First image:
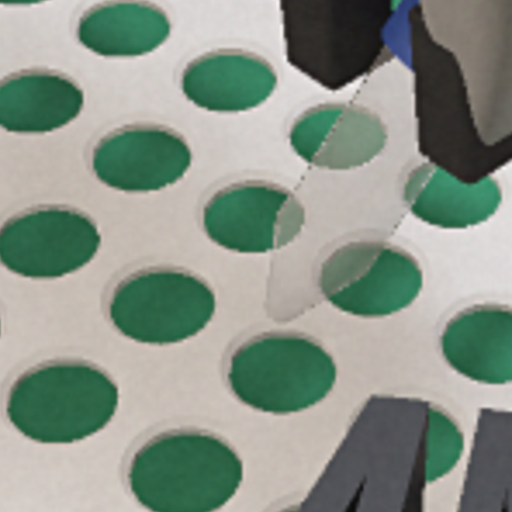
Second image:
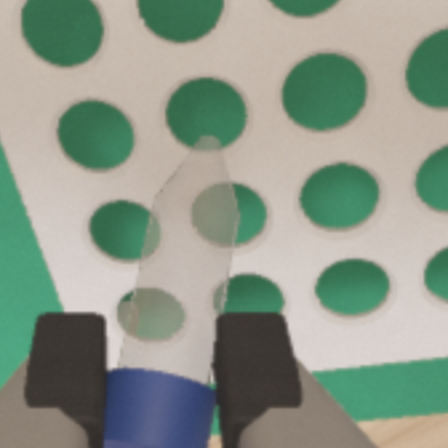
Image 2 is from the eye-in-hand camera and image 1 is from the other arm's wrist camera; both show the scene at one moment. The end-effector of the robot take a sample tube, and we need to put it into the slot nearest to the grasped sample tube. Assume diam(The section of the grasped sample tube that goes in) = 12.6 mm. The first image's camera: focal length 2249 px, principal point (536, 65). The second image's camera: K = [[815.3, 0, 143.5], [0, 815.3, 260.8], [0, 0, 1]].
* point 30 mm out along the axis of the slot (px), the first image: (279, 192)
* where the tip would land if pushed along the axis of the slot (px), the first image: (276, 360)

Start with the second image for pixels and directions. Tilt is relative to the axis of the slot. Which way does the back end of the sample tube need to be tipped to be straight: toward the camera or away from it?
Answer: The back end needs to be tipped toward the camera.

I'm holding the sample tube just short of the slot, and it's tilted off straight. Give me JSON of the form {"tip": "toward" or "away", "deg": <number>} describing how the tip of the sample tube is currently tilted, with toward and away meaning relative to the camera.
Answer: {"tip": "toward", "deg": 35}
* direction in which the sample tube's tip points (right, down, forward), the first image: [-0.53, 0.79, 0.30]
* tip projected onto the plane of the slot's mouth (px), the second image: (212, 119)
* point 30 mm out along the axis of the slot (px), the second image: (192, 214)
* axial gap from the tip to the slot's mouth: 8 mm
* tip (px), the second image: (209, 141)
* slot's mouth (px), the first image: (282, 365)
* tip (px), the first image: (275, 315)
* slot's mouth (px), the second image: (205, 119)
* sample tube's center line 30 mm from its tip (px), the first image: (404, 117)
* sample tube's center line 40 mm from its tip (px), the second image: (158, 401)

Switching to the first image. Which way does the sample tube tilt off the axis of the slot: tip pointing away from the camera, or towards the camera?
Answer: towards

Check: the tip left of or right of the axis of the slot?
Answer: left

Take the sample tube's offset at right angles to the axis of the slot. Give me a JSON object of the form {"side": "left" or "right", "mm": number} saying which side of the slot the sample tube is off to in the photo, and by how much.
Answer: {"side": "left", "mm": 1}
